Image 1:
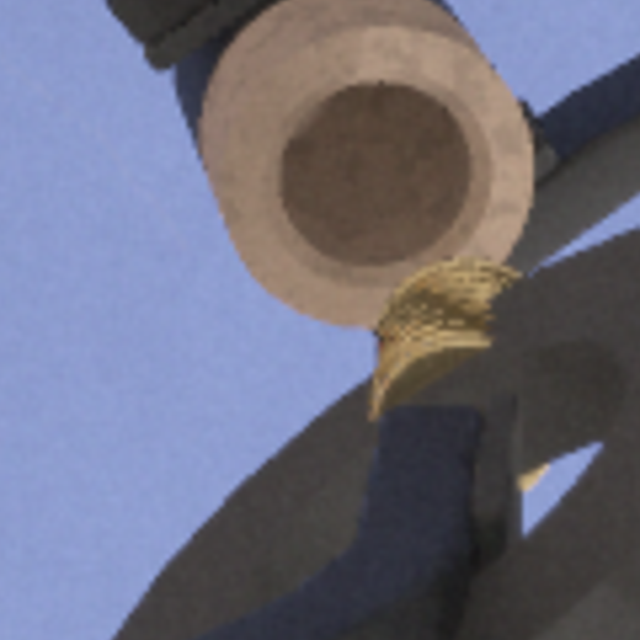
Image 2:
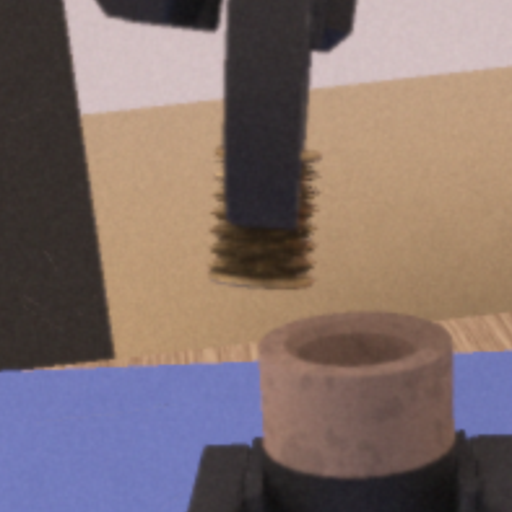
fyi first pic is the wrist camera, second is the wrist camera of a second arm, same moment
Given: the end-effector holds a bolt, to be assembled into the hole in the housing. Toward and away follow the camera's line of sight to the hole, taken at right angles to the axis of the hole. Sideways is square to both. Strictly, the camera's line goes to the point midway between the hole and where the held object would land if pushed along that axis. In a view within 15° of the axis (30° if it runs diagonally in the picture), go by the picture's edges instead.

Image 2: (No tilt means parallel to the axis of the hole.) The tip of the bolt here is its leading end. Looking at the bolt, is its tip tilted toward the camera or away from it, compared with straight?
toward
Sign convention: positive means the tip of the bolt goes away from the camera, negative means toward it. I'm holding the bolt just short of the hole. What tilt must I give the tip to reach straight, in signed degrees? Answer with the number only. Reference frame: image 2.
10.1
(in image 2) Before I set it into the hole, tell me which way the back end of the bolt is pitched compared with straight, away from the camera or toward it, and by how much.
Away from the camera by 10.1°
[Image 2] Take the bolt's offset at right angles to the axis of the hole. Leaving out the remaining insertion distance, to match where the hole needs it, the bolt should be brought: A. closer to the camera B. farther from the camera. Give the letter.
A
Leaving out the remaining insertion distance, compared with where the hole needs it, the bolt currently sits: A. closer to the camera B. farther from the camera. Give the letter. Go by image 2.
B
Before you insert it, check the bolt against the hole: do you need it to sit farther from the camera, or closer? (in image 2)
Closer
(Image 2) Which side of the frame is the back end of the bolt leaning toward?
Right
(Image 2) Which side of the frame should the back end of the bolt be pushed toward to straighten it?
Left
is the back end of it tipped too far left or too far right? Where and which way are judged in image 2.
right
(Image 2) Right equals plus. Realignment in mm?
8.2 mm
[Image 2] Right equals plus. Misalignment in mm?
-8.2 mm
